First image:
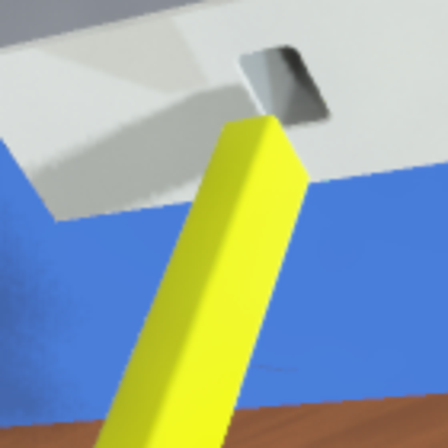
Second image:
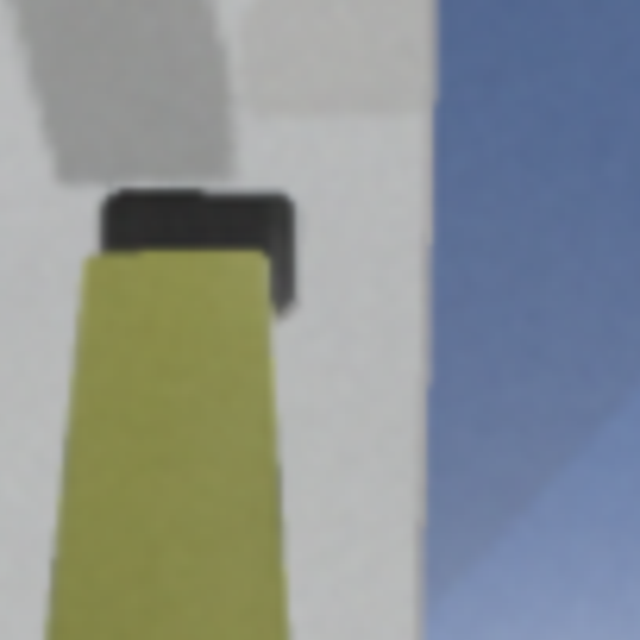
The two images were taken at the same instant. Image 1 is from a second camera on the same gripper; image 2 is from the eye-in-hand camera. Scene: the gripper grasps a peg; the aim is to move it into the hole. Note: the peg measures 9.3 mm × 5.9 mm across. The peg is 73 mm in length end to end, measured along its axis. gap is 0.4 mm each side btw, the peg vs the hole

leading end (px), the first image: (266, 152)
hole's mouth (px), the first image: (282, 89)
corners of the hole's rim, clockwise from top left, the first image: (233, 58), (292, 45), (331, 120), (273, 130)
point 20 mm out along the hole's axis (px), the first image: (233, 225)
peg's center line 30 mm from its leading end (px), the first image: (181, 386)
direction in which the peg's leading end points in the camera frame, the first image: [0.31, -0.66, 0.68]
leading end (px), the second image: (175, 309)
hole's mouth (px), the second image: (198, 254)
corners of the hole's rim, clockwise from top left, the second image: (100, 191), (296, 192), (294, 316), (100, 315)
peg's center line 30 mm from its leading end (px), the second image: (170, 562)
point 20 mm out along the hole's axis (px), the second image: (201, 401)
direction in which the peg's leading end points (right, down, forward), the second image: [0.00, -0.20, 0.98]
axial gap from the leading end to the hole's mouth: 8.4 mm
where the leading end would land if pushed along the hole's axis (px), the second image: (175, 251)
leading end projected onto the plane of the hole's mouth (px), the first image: (286, 98)
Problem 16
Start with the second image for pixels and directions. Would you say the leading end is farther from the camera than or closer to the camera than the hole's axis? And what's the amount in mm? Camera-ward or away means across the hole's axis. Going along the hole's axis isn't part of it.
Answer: closer, 0.1 mm
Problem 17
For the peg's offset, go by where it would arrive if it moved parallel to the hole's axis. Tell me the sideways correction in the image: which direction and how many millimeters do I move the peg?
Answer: Right, 1.2 mm
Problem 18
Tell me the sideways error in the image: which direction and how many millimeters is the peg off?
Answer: Left, 1.2 mm
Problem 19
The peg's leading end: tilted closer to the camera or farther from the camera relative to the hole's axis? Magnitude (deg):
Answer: farther, 1°
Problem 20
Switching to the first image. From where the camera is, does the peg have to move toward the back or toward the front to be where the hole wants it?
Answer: front
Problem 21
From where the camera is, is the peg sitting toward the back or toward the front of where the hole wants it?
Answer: back
